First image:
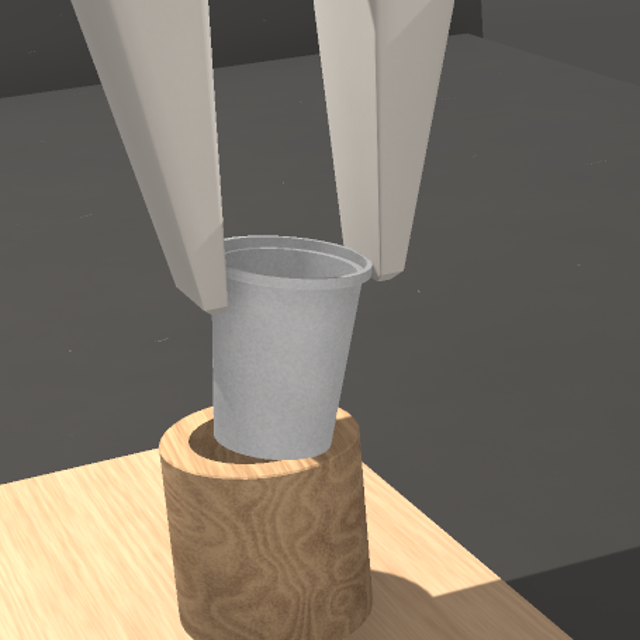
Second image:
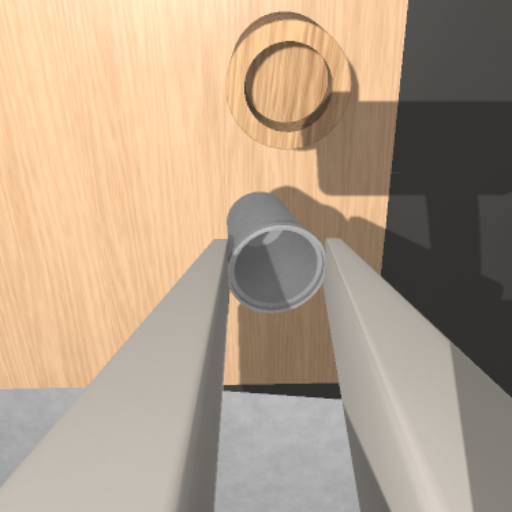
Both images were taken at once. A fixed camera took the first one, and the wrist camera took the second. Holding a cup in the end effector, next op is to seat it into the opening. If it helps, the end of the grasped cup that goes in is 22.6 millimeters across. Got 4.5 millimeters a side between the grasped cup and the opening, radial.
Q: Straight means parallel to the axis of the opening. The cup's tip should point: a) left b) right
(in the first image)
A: b
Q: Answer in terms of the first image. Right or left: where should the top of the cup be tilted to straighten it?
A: left
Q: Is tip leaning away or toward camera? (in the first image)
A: toward
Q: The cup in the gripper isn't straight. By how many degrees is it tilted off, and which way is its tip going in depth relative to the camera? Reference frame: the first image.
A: 2°, tip toward the camera
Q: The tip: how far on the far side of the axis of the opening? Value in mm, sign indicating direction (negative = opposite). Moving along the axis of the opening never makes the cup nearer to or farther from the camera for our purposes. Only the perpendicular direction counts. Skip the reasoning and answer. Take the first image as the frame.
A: -44.7
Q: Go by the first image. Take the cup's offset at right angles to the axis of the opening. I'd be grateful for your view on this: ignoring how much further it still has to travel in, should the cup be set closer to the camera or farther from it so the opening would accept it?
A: farther
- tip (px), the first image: (272, 437)
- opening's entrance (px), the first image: (258, 434)
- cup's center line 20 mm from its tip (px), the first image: (280, 338)
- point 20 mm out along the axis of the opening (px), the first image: (250, 350)
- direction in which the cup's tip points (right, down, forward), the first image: [-0.07, 0.96, 0.27]
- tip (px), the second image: (257, 220)
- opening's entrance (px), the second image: (288, 88)
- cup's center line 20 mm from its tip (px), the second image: (267, 246)
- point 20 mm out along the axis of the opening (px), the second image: (291, 100)
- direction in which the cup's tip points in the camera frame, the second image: [-0.17, -0.48, 0.86]
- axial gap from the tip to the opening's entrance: 18.0 mm
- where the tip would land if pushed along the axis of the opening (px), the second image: (257, 201)
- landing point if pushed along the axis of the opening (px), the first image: (280, 522)
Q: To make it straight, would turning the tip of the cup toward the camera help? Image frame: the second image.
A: No
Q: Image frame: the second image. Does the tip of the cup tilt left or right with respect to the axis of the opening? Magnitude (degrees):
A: 10° left
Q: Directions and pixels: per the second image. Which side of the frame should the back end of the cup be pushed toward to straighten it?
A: Left
